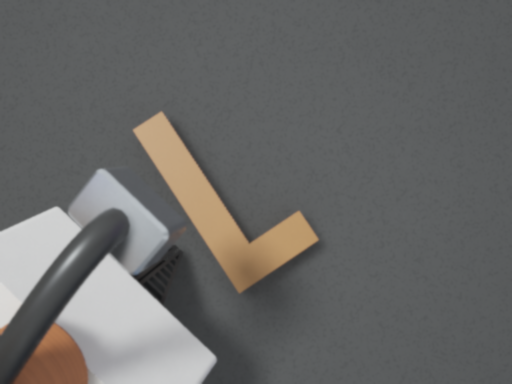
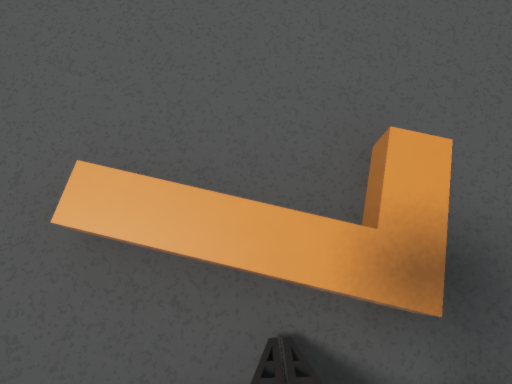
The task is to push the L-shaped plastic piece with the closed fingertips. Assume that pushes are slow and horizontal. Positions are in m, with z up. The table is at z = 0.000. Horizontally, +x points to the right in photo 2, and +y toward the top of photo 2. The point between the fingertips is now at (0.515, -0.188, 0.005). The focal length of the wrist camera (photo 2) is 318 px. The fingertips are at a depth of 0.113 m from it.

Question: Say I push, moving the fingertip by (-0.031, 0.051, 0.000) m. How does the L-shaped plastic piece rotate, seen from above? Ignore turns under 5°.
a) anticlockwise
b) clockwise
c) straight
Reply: b

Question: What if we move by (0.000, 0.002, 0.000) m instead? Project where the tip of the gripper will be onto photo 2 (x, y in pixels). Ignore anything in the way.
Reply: (279, 342)

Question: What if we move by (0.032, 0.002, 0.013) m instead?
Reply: (384, 348)
